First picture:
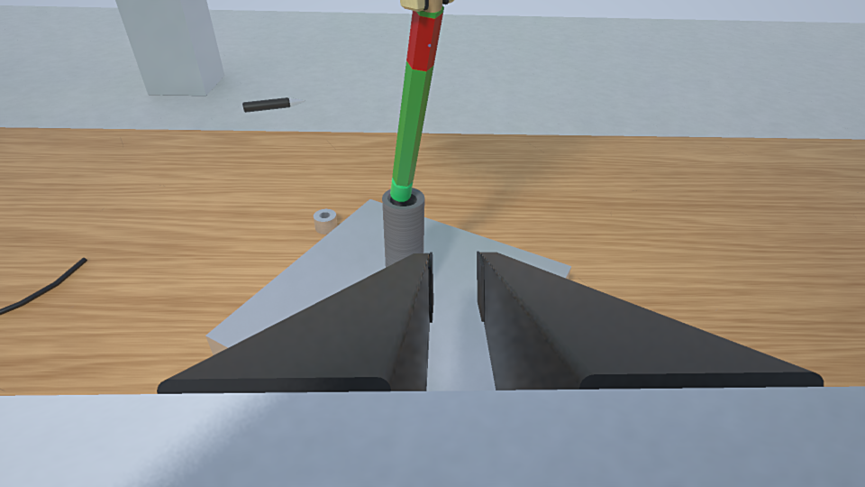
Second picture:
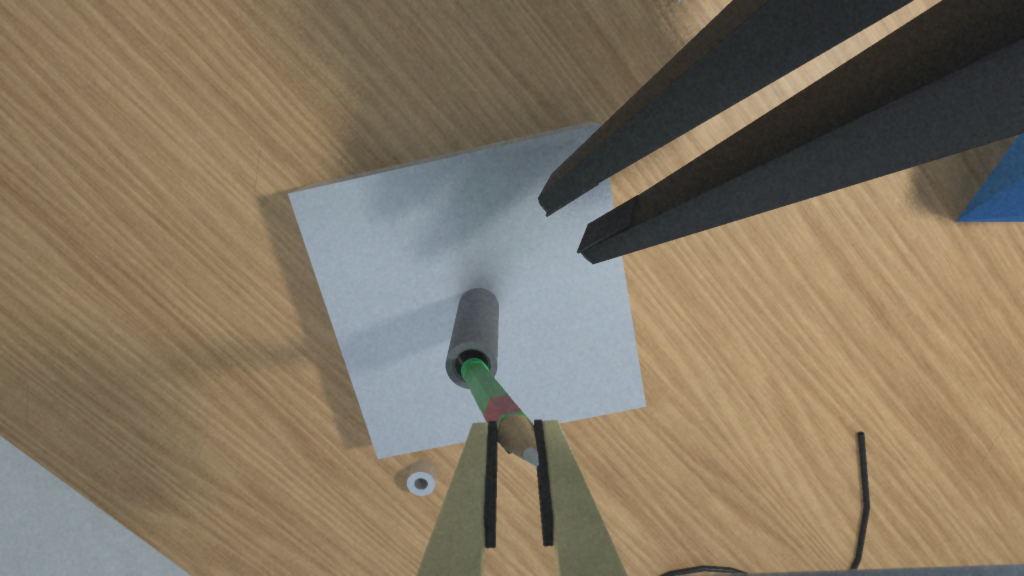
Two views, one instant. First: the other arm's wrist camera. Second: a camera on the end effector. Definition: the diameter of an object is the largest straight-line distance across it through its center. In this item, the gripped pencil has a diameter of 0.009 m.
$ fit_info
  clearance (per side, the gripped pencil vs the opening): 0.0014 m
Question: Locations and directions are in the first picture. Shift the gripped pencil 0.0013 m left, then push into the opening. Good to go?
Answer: Not yet. That move goes the wrong way. Swing the gripped pencil's rear end 6° left and 19° away from the camera, pivoting on its leading end. Move the gripped pencil 0.0013 m right. Then guide it straight in.
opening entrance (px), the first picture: (403,197)
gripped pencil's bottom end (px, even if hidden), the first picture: (400,194)
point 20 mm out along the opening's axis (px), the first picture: (402,156)
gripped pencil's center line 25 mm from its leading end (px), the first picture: (406,154)
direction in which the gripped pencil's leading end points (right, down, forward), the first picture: [-0.15, 0.54, 0.83]
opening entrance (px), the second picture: (471,365)
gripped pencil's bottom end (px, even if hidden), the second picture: (473,370)
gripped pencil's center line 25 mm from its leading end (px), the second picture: (481,382)
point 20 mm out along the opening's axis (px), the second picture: (468,393)
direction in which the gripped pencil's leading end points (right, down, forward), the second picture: [-0.17, -0.01, 0.99]
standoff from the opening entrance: 0.0013 m
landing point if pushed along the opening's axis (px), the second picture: (473,368)
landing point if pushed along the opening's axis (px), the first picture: (400,197)
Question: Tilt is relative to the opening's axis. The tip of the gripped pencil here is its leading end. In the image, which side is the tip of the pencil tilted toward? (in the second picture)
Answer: Left
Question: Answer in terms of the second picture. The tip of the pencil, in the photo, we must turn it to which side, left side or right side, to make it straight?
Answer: right
